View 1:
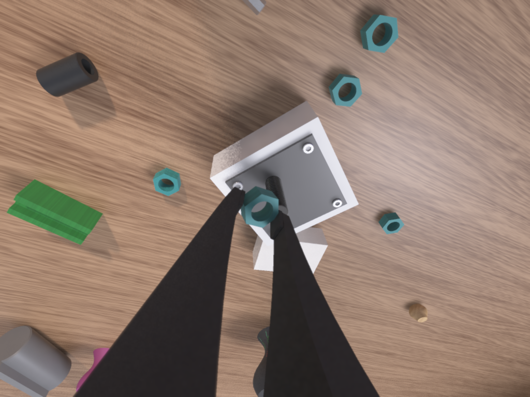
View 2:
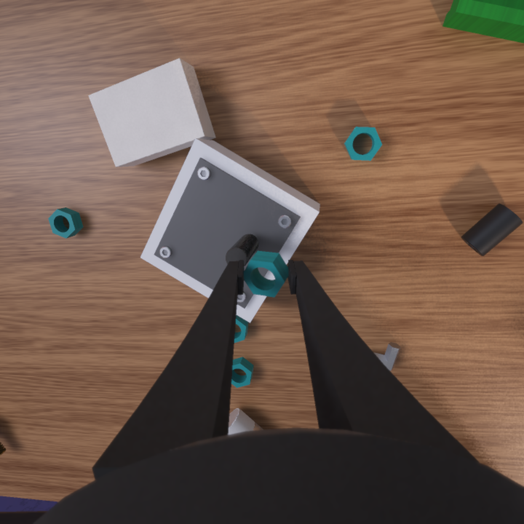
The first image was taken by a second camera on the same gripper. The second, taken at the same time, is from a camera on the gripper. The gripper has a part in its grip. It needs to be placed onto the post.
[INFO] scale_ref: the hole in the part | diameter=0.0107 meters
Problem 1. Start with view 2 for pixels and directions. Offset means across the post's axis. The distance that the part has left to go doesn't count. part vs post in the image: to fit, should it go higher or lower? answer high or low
high
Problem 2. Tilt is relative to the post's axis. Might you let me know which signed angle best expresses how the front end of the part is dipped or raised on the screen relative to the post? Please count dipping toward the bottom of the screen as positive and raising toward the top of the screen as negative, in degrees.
-13°
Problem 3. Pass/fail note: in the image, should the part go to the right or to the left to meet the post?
To the left
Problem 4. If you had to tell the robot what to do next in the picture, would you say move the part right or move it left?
I'd say move it left.
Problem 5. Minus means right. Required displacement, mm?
15.1 mm
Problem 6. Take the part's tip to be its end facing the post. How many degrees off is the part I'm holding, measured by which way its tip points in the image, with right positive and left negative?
11°
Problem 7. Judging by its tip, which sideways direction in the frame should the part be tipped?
Left
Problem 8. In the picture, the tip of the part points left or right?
right
